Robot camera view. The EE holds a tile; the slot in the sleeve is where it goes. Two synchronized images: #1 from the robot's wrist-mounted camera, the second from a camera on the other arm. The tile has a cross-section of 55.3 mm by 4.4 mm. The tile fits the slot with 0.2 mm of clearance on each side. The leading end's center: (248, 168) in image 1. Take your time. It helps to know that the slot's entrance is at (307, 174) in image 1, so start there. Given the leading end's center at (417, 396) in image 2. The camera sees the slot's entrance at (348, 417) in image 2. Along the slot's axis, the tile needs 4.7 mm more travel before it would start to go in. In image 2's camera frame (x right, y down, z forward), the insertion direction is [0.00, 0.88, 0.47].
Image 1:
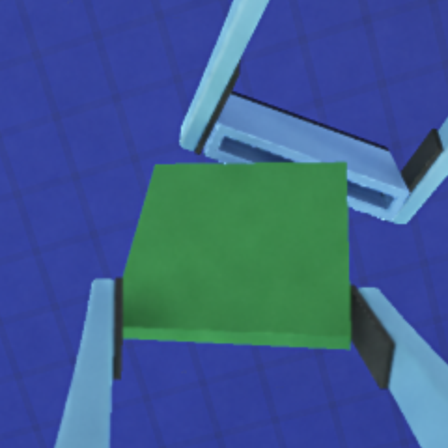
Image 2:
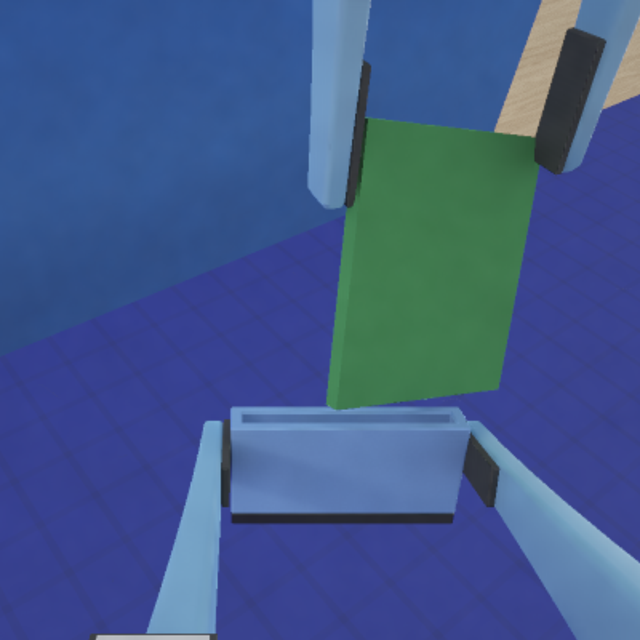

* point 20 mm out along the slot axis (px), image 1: (316, 207)
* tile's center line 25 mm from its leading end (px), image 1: (240, 222)
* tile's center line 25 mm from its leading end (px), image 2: (431, 303)
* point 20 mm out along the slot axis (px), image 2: (354, 349)
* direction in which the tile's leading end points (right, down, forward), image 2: [-0.06, 0.95, 0.29]
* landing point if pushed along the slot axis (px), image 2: (415, 412)
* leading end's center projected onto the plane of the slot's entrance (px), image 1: (247, 161)
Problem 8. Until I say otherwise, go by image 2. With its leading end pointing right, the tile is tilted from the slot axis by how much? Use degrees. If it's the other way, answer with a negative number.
-1
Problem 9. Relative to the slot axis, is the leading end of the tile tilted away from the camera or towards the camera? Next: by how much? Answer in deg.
12° towards
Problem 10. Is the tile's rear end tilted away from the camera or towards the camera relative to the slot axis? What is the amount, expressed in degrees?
12° away
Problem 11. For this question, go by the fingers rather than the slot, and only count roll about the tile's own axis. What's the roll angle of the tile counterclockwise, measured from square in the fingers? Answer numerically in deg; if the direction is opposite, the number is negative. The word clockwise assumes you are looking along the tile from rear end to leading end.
11
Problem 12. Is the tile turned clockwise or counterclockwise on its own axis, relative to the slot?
counterclockwise
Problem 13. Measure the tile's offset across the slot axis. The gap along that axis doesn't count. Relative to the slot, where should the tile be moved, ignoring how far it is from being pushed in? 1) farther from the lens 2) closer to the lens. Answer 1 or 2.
2
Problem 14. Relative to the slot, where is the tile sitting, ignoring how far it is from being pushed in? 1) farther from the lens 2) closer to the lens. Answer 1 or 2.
1
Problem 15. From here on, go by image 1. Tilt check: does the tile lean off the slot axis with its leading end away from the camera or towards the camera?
towards
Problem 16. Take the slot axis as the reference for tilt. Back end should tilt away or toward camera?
toward
